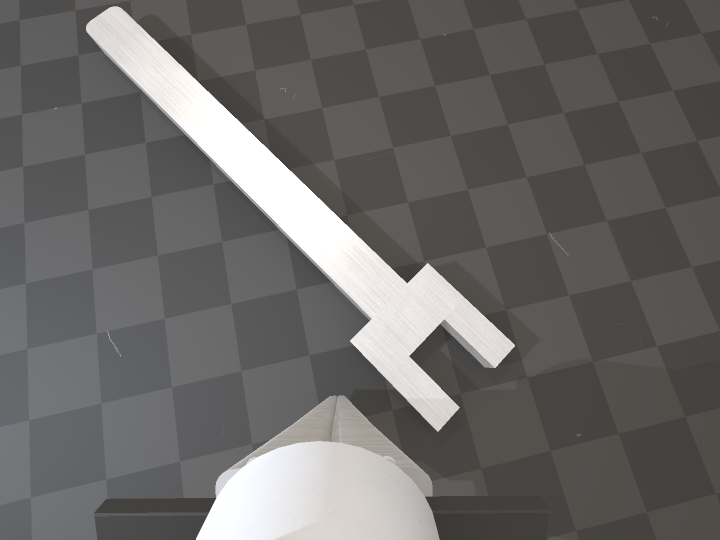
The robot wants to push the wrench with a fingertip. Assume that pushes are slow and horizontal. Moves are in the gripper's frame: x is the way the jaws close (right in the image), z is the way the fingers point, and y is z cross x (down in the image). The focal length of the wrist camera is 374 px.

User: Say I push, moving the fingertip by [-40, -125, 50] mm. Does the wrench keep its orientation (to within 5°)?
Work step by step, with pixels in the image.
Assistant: The push goes from [337, 403] to [264, 140].
In the image, it goes mostly up.
The center of mass is at [285, 201].
The push's line passes through the center of mass.
Pushing up, through the center of mass, slides it with almost no turn.
Answer: Yes.
